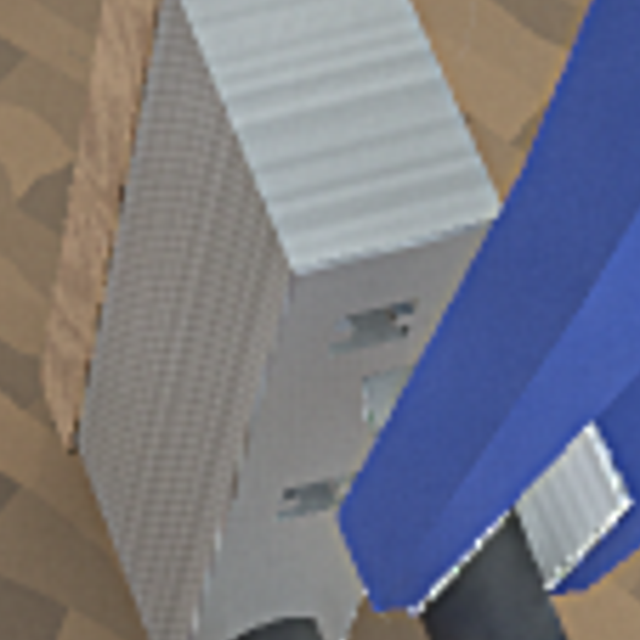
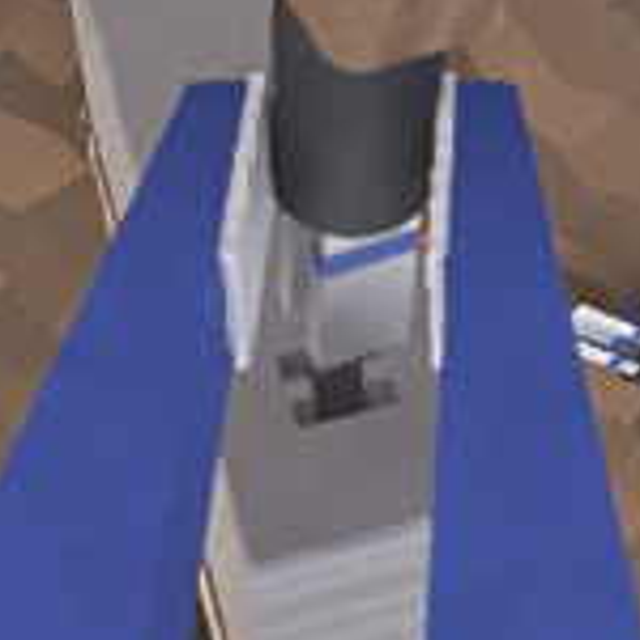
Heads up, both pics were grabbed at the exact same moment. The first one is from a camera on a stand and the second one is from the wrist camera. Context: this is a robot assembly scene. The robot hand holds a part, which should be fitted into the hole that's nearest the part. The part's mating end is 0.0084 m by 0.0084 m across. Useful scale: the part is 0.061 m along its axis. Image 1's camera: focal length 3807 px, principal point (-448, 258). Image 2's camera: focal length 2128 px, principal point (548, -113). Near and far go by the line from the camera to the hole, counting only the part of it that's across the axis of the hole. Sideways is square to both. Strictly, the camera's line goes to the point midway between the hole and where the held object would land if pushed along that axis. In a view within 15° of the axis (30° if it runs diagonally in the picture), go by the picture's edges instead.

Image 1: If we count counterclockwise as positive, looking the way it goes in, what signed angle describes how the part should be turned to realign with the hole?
-10°

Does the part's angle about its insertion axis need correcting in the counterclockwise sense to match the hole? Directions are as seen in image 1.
No.

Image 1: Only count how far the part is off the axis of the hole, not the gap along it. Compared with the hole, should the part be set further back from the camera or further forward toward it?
Further back

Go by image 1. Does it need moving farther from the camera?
Yes.

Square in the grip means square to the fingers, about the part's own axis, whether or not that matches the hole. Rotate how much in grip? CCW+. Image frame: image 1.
-28°

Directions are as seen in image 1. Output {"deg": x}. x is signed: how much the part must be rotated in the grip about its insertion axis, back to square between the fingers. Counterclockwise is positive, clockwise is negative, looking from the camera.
{"deg": -28}

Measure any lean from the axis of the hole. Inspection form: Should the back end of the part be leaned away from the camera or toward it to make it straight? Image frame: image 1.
The back end should be leaned 9° away from the camera.

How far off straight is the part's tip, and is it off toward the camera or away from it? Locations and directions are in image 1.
9°, away from the camera

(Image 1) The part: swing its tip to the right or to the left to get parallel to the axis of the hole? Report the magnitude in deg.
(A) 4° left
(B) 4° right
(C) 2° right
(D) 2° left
D

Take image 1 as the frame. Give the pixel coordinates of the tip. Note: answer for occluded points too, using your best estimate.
(400, 387)

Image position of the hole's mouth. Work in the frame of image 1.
(372, 328)

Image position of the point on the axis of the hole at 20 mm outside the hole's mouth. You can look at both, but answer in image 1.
(438, 482)

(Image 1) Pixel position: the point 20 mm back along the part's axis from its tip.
(457, 535)

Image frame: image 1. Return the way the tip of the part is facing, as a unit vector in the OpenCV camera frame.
[-0.17, -0.78, 0.60]

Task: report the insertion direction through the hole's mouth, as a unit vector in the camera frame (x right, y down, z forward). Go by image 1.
[-0.25, -0.84, 0.48]

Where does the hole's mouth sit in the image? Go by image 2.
(337, 378)

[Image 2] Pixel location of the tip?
(343, 322)

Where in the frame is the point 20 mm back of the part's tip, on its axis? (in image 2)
(352, 162)

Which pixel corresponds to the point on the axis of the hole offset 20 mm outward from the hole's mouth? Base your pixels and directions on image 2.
(319, 208)

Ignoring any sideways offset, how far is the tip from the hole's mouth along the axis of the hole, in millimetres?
9 mm

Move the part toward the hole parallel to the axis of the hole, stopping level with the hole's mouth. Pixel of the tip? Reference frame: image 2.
(351, 396)

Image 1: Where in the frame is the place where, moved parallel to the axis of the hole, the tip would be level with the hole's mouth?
(371, 318)
